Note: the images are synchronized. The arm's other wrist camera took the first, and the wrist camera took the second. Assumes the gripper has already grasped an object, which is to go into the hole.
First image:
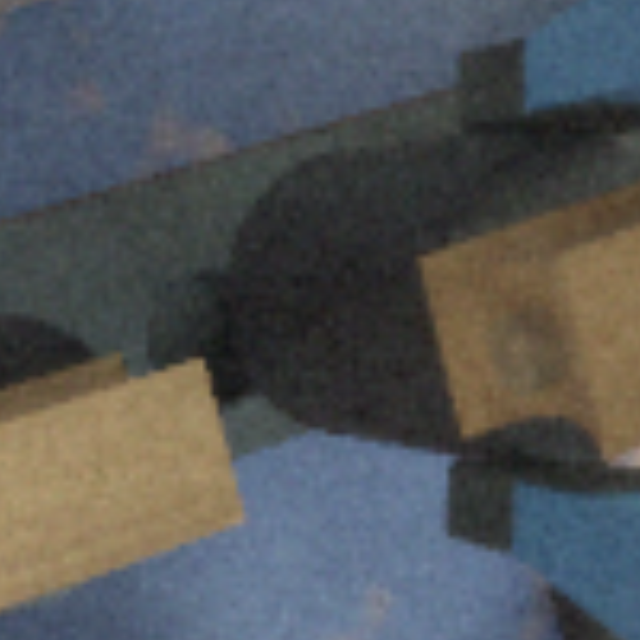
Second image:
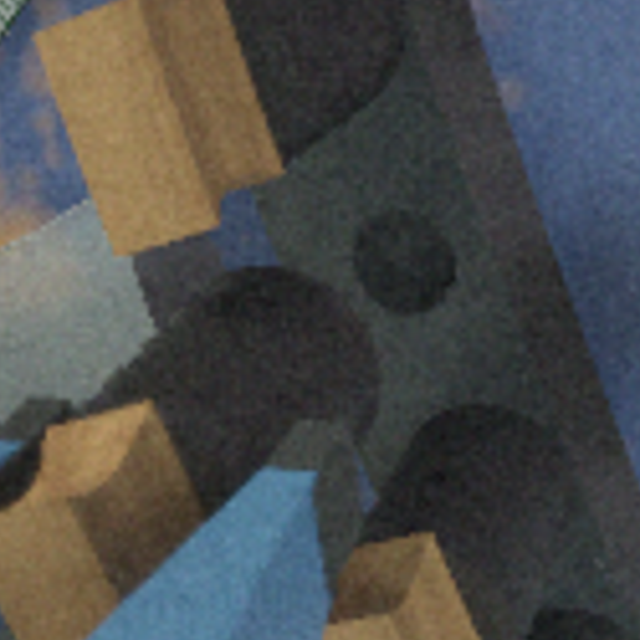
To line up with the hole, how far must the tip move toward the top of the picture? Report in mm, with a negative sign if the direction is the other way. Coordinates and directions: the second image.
+0.2

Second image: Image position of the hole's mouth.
[401, 264]

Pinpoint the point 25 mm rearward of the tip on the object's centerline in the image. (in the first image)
[422, 294]

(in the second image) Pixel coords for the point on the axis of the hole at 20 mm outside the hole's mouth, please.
[353, 320]

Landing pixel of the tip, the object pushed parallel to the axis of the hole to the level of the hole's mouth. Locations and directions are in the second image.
[368, 266]

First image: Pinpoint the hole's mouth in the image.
[215, 338]

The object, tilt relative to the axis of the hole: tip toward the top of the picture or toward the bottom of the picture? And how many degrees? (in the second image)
1° up

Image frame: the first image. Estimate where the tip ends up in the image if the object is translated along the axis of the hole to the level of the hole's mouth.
[212, 292]

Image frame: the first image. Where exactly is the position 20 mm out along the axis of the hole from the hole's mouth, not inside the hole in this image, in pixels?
[295, 342]

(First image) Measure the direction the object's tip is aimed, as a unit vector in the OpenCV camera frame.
[-0.23, 0.04, 0.97]

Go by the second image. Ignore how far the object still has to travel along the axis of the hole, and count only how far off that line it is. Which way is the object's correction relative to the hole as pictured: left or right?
Right

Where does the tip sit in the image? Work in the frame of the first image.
[296, 291]

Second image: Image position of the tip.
[314, 324]

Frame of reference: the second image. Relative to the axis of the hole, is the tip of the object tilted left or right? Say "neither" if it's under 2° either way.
neither
